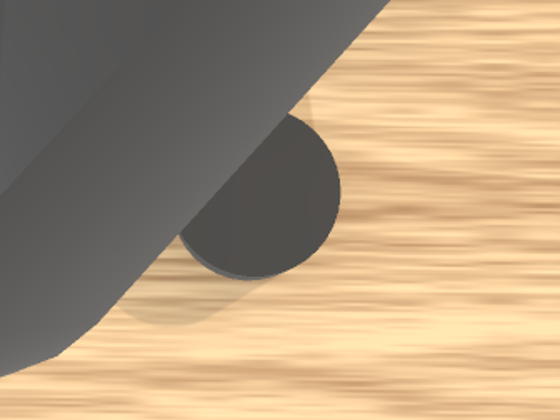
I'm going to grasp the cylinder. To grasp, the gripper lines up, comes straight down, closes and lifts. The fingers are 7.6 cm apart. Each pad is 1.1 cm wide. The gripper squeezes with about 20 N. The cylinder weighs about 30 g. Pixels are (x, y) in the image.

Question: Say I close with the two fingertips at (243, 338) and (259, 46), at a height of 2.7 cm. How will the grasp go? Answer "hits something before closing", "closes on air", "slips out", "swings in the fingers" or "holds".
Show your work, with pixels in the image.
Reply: Way in: clear.
Between the pads: nothing. They close 0.7 cm short of it.
Answer: closes on air
